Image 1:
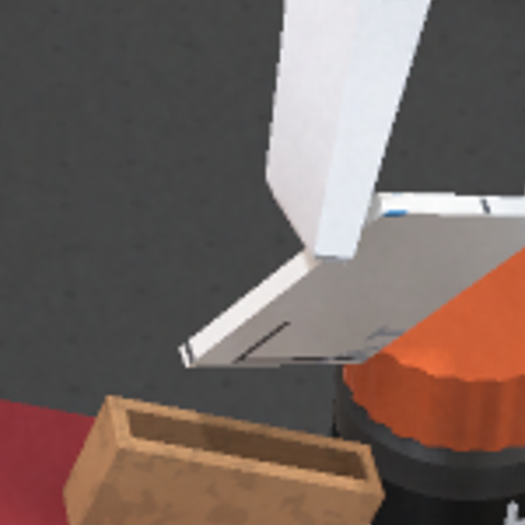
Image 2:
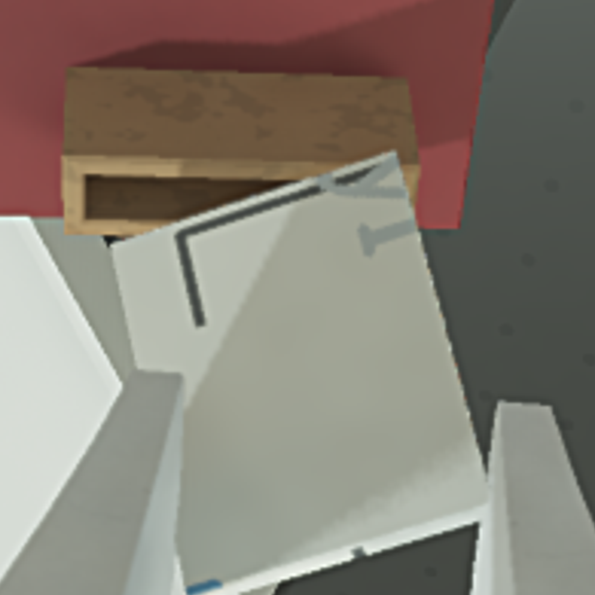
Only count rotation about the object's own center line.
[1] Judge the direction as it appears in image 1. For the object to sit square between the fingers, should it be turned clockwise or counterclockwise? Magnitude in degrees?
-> Clockwise, 15°
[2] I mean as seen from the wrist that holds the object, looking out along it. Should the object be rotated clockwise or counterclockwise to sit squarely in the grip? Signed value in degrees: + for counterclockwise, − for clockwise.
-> -15
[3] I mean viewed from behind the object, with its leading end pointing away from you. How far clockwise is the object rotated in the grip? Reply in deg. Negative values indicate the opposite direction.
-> -15
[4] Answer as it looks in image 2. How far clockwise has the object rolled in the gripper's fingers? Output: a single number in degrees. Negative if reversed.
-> -15
